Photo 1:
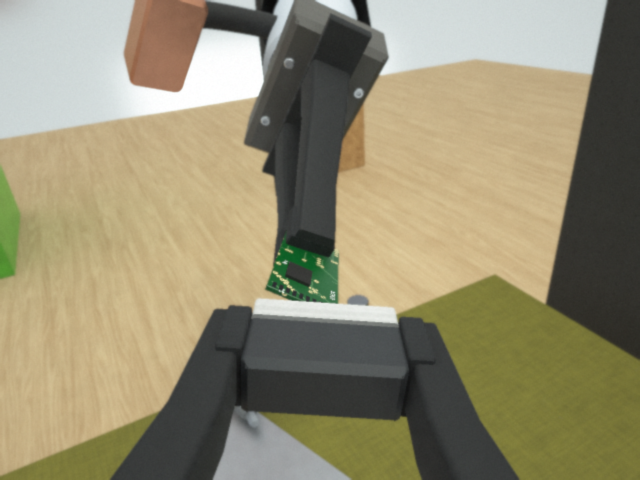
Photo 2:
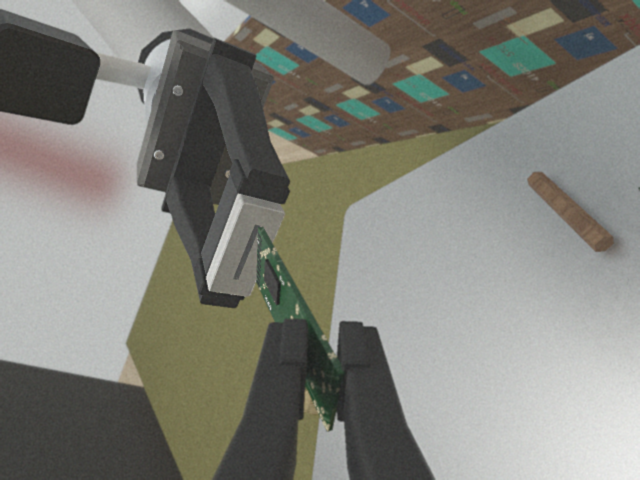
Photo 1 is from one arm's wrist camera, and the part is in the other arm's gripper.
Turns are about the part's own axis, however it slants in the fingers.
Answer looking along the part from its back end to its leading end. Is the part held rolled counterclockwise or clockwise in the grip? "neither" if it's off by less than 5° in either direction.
neither
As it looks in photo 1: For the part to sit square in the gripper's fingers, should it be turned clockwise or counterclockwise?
Clockwise
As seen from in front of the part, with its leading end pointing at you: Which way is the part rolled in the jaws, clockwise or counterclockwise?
Counterclockwise
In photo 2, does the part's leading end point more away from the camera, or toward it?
Away
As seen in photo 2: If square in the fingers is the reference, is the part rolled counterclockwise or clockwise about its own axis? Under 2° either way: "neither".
Clockwise
